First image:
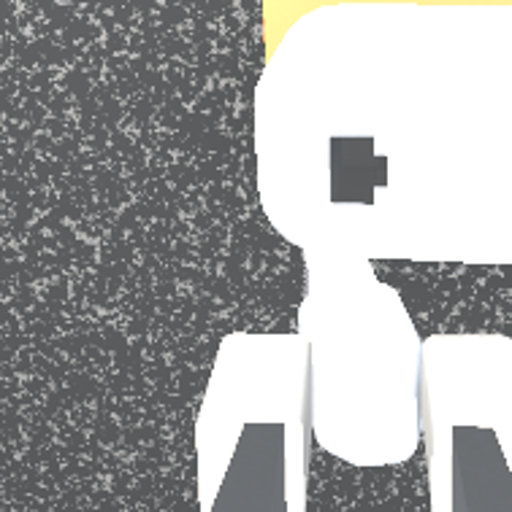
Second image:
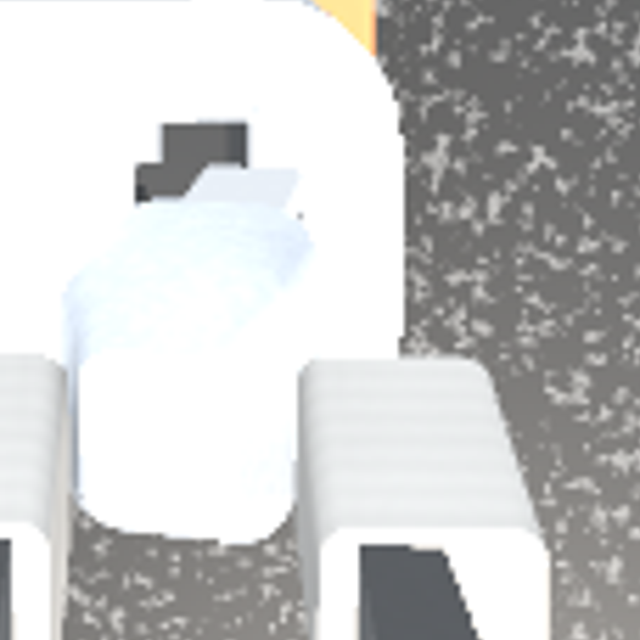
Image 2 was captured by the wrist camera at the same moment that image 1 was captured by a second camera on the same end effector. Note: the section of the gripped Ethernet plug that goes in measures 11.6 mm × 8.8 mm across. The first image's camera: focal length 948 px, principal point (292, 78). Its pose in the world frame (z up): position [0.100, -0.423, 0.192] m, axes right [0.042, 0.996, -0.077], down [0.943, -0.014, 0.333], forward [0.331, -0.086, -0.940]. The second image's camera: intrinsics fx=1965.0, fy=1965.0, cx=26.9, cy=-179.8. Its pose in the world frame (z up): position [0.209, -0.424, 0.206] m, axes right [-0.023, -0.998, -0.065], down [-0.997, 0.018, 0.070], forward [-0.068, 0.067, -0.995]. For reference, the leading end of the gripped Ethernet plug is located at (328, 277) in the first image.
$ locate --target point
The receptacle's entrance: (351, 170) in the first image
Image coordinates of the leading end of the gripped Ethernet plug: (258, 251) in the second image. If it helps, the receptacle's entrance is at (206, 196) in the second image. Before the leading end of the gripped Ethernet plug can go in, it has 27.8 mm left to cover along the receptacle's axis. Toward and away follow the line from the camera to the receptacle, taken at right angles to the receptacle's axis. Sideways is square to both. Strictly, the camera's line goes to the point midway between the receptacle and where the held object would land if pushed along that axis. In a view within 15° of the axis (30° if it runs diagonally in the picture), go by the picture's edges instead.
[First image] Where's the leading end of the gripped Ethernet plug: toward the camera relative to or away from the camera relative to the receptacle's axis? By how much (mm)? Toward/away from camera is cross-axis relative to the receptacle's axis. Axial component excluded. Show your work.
The first image: leading end at (328, 277), receptacle at (351, 170)
The second image: leading end at (258, 251), receptacle at (206, 196)
Let g be the gap along the axis, d the offset away from the first image's camera, and s the offset to the right in the first image
s ≈ 0.8 mm
In the first image it looks 15.3 mm out along the axis: 0.44 g + 0.9 d - 0.01 s = 15.3
In the second image it looks 4.7 mm out along the axis: 0.28 g - 0.75 d - 0.6 s = 4.7
Solving: g = 27.7 mm, d = 3.4 mm
Answer: Away, 3.4 mm
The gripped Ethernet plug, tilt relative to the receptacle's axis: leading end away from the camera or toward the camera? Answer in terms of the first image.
Away
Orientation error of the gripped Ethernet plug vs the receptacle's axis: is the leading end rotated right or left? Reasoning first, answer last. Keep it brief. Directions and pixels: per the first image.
Leading end at (328, 277)
30 mm back along its center line: (377, 414)
If it were straight, that would be at (290, 420)
The difference has a component of 82.2 px right
At about 9.2 px/mm, that's 82.2 / 9.2 = 8.9 mm
Its rear end leans asin(8.9 / 30) = 17° that way, so its leading end points left
Answer: Left
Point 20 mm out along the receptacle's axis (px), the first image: (335, 228)
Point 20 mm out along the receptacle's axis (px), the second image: (241, 269)
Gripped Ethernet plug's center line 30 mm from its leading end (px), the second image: (161, 423)
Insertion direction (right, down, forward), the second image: [-0.03, -0.07, 1.00]
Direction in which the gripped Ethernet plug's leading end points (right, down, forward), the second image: [0.28, -0.09, 0.96]
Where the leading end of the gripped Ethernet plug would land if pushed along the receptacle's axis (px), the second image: (206, 153)
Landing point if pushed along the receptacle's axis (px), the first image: (351, 189)
